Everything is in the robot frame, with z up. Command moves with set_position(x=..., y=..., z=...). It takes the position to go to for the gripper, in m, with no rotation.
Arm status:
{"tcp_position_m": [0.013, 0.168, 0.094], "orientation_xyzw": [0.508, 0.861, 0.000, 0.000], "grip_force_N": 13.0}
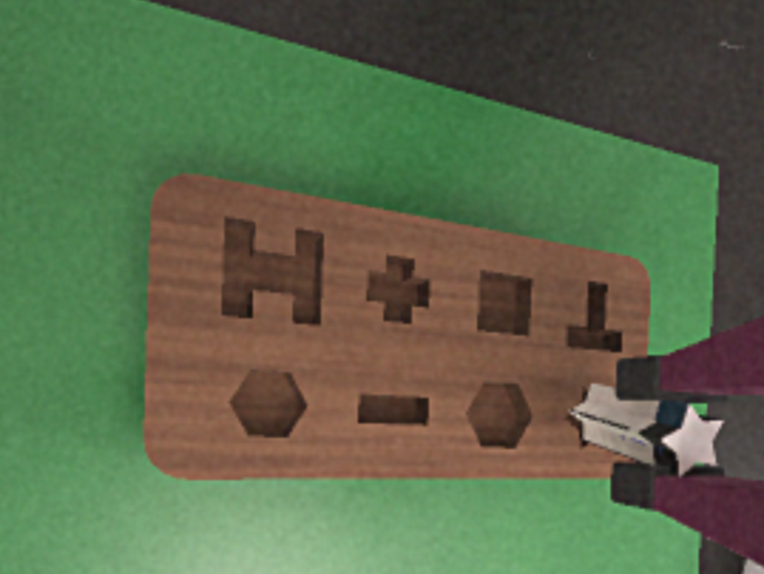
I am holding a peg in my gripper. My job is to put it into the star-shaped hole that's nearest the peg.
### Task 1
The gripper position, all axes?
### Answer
[0.013, 0.168, 0.094]
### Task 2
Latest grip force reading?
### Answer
13.0 N
